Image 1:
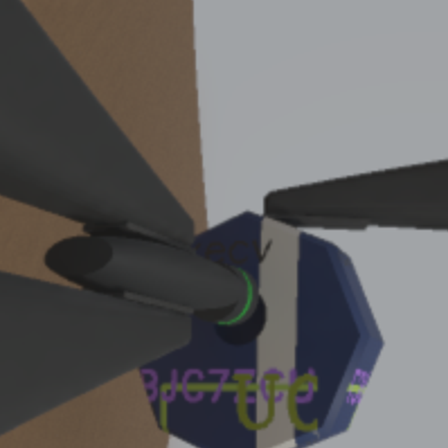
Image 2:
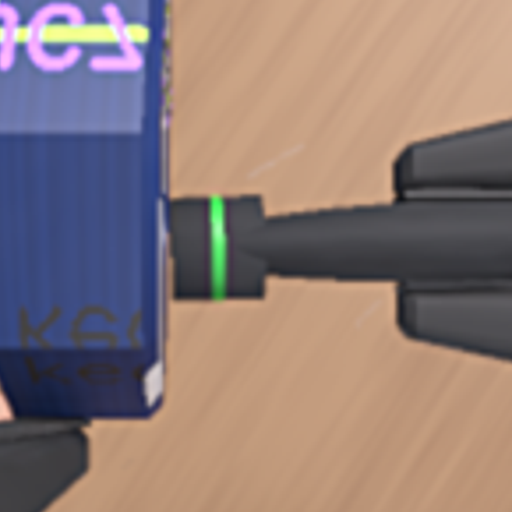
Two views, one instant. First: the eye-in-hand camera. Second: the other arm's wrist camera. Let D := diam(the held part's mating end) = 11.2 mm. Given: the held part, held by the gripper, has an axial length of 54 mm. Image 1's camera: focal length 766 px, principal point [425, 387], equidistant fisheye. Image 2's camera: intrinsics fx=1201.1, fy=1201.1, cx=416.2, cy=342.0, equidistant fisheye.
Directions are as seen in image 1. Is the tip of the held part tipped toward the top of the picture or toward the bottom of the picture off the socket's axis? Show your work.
Tip at [232, 296]
50 mm back along its center line: [92, 259]
If it were straight, that would be at [98, 244]
The difference has a component of 16.3 px toward the bottom of the picture
At about 7.48 px/mm, that's 16.3 / 7.48 = 2.2 mm
Its tail end leans asin(2.2 / 50) = 3° that way, so its tip points toward the top of the picture
Final answer: Up
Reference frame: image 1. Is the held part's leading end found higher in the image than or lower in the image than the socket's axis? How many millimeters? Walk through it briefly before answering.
Tip at [232, 296], socket at [239, 315]
Gap along the axis ≈ 0.6 mm
Pushed straight in, it lands at [234, 297]
Its miss has a component of 15.6 px toward the top of the picture
Scale that way ≈ 5.16 px/mm
Offset = 15.6 / 5.16 = 3.0 mm
Final answer: Higher, 3.0 mm
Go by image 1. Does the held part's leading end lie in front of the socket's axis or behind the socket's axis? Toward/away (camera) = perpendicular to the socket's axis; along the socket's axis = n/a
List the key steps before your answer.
Image 1: tip at [232, 296], socket at [239, 315]
Image 2: tip at [170, 250], socket at [164, 214]
Let g be the gap along the axis, d the offset away from image 1's camera, and s the offset downward in image 1
s ≈ -3.0 mm
In image 1 it looks 2.3 mm out along the axis: 0.38 g + 0.92 d + 0.02 s = 2.3
In image 2 it looks 0.7 mm out along the axis: 1.0 g + 0.02 d + 0.01 s = 0.7
Solving: g = 0.7 mm, d = 2.3 mm
Final answer: Behind
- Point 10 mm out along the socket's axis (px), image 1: [219, 308]
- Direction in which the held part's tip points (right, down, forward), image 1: [0.14, -0.01, 0.99]
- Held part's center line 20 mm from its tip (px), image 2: [356, 244]
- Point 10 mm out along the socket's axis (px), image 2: [259, 215]
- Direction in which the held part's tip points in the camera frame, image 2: [-0.98, 0.04, -0.20]
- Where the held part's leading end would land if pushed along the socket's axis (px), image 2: [164, 250]
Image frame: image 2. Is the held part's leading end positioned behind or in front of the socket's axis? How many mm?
Behind, 0.8 mm
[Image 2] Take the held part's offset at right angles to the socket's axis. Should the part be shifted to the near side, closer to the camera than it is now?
Yes
